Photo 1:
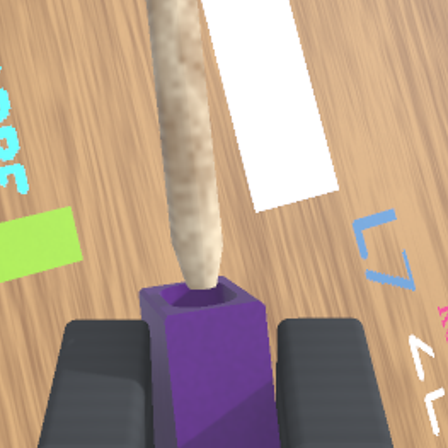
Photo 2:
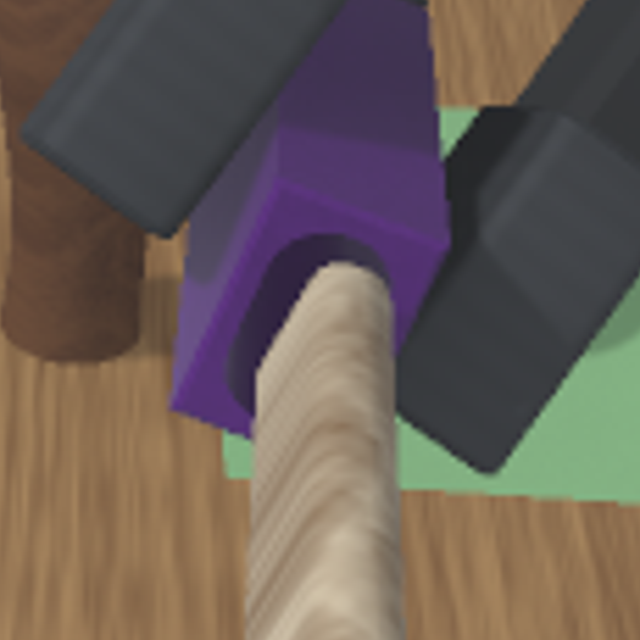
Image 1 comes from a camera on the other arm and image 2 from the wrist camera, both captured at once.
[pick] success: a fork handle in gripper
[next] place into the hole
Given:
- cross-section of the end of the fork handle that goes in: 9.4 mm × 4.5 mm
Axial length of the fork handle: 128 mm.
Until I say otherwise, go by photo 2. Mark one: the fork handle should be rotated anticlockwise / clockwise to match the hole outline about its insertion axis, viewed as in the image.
anticlockwise
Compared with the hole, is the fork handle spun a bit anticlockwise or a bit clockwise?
clockwise
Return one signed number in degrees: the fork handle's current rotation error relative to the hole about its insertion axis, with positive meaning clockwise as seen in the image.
5.1
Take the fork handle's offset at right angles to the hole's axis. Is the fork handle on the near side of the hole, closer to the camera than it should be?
Yes
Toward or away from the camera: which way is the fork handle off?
Toward the camera
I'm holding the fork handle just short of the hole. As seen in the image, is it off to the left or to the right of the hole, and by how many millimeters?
To the right, 0.8 mm
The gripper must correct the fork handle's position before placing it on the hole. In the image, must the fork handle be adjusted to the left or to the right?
To the left
